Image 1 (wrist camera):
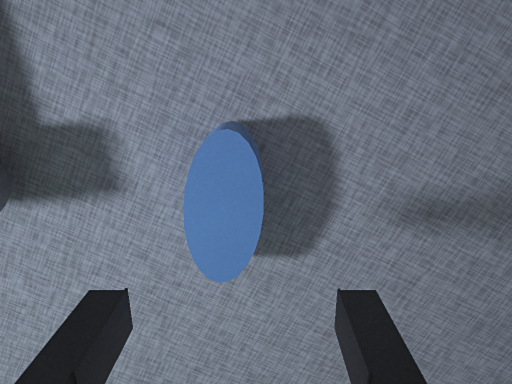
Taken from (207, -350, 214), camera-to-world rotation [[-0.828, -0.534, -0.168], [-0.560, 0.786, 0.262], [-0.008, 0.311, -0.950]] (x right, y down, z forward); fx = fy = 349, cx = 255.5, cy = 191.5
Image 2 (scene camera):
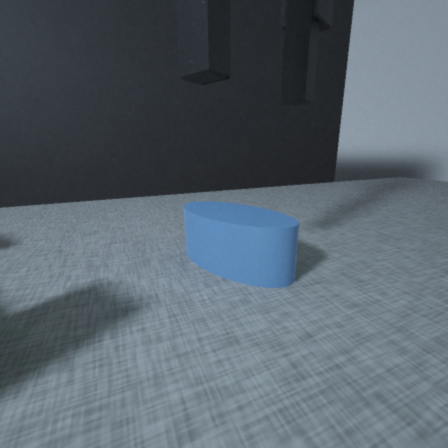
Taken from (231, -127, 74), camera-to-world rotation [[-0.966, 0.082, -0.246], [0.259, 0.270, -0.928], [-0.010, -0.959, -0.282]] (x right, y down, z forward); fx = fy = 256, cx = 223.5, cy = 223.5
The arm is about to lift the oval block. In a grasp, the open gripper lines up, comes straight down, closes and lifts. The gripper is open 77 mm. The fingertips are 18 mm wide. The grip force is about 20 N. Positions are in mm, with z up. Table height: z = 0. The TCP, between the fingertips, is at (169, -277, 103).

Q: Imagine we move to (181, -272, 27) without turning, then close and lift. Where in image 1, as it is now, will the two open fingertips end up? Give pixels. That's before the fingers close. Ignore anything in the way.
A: (154, 222) and (286, 222)

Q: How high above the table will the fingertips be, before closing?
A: 27 mm

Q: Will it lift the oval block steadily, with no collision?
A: Yes

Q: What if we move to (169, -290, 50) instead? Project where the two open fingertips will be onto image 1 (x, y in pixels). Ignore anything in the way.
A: (179, 224) and (329, 224)

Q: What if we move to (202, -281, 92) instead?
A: (69, 242) and (268, 242)
